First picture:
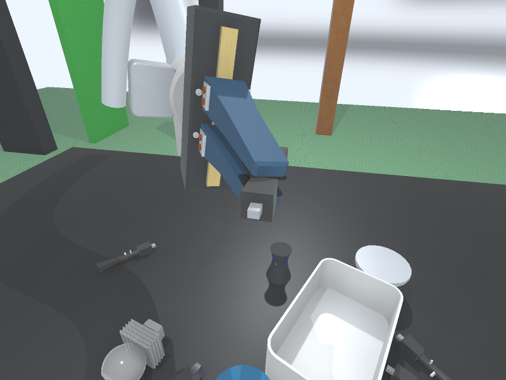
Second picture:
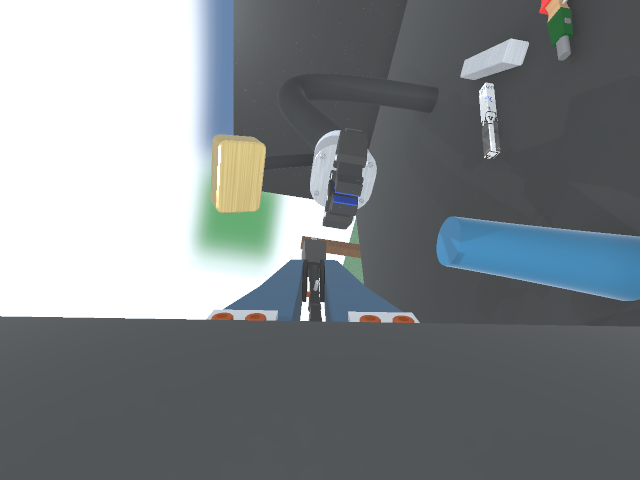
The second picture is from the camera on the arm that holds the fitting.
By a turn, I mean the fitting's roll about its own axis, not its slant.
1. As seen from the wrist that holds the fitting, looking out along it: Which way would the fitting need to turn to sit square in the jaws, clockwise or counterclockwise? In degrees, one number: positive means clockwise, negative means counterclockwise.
-9
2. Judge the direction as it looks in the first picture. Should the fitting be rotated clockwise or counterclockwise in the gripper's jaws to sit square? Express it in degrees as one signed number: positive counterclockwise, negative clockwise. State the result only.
-9
